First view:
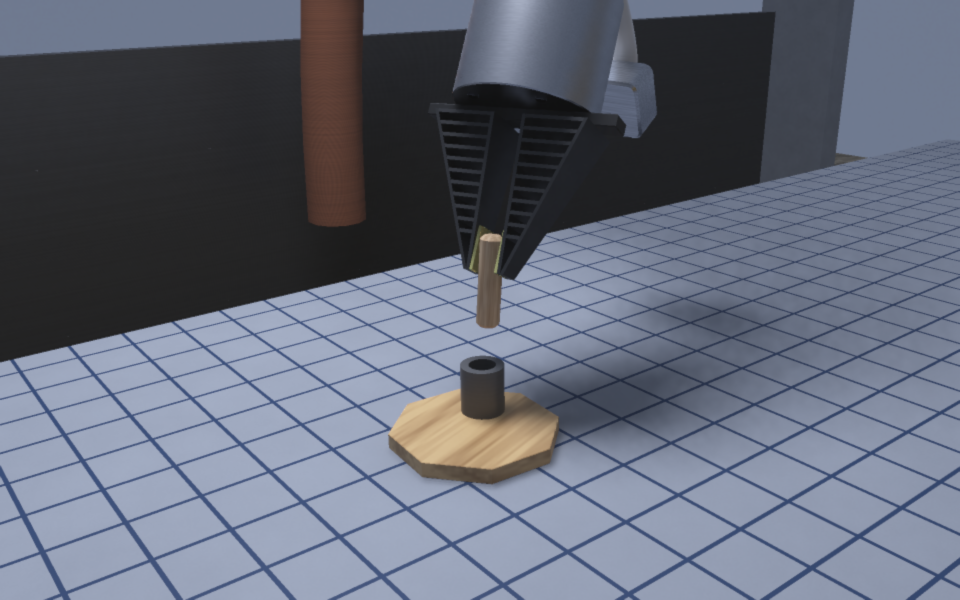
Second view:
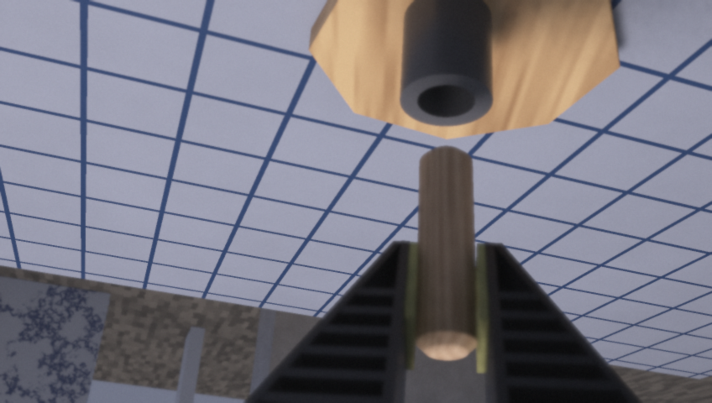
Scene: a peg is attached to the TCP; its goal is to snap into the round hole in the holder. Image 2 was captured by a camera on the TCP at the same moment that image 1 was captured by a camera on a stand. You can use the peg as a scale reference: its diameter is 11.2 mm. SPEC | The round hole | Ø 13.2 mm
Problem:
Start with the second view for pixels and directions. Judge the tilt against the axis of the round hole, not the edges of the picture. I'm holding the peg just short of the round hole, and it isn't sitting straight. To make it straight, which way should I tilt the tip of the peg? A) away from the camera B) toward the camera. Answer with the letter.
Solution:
B

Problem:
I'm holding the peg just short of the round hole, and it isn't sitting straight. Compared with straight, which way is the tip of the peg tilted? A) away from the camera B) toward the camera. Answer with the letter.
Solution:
A

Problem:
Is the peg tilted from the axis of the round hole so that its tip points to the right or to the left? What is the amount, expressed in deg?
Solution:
1° left

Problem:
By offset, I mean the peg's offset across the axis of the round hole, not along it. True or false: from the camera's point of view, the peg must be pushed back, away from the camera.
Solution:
True

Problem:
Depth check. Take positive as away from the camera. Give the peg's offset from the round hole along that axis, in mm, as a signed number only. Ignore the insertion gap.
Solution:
-5
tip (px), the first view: (487, 326)
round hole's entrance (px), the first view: (482, 364)
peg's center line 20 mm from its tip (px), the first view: (489, 284)
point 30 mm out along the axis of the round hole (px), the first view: (481, 304)
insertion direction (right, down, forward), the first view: [0.01, 0.94, 0.34]
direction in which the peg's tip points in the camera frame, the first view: [-0.05, 0.96, 0.27]
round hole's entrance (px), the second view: (446, 101)
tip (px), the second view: (445, 156)
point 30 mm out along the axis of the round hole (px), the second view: (444, 221)
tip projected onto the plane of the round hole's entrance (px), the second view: (446, 87)
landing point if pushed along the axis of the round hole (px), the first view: (488, 360)

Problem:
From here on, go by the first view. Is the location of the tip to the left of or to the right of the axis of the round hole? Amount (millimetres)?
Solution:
3 mm right

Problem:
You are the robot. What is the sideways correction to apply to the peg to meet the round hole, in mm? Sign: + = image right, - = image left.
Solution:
-3 mm
